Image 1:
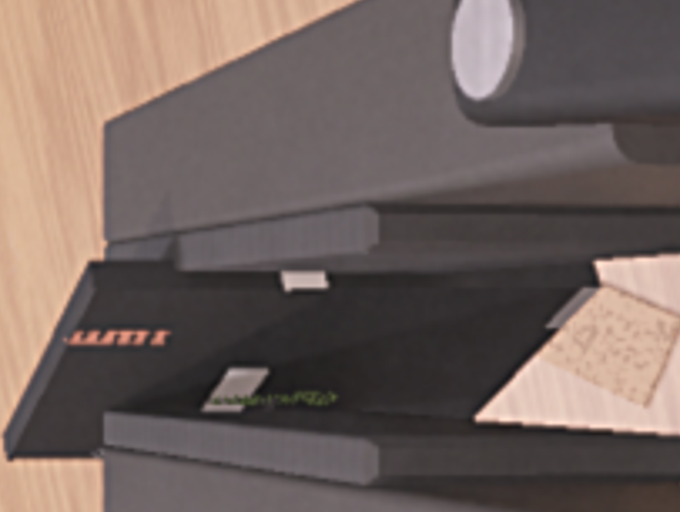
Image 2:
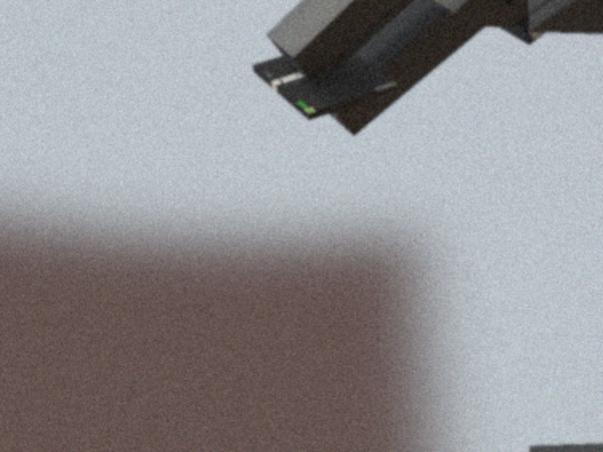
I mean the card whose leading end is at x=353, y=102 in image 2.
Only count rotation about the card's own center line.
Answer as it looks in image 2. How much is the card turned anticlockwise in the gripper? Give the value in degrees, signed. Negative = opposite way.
-28
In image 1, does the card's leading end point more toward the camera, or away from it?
Away
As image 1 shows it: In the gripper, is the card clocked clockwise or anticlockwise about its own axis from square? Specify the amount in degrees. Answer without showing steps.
28 degrees anticlockwise
